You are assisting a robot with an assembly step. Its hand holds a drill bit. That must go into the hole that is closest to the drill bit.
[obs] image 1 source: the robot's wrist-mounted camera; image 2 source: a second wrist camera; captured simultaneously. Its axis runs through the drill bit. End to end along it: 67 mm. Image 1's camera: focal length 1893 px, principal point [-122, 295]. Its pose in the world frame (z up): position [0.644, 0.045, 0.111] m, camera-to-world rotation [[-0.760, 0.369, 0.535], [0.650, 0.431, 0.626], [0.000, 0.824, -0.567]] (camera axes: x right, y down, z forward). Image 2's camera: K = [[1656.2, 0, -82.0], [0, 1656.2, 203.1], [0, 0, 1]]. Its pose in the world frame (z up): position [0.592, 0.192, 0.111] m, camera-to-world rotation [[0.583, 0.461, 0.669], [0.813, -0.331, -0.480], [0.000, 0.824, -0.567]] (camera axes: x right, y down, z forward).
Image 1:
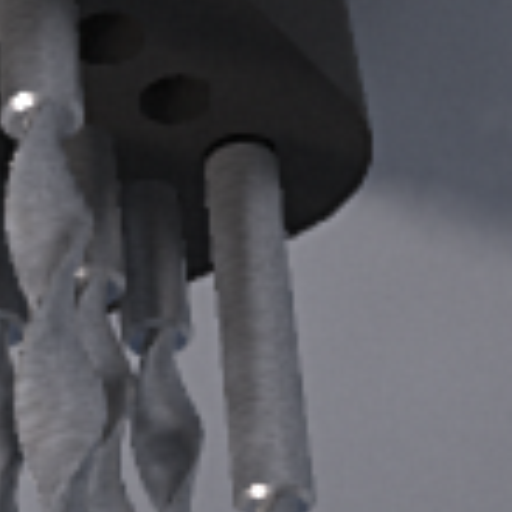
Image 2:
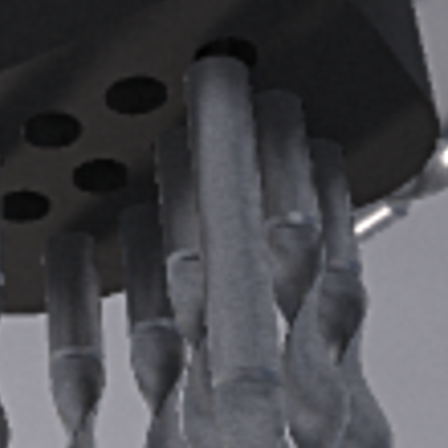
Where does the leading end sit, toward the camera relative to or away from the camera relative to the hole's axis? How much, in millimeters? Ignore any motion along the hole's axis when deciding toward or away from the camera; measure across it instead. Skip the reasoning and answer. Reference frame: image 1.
toward, 1 mm
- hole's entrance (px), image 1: [239, 156]
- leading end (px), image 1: [240, 160]
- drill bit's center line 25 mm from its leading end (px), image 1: [268, 441]
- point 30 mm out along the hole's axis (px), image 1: [286, 498]
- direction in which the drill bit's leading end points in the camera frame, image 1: [0.03, -0.82, 0.58]
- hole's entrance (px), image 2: [225, 58]
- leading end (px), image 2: [215, 70]
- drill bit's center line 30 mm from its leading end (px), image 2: [248, 384]
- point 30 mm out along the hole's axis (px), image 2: [267, 364]
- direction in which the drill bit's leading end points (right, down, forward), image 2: [0.01, -0.84, 0.54]
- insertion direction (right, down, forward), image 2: [0.00, -0.82, 0.57]
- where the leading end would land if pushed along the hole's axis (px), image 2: [213, 59]
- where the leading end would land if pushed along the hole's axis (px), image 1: [238, 148]
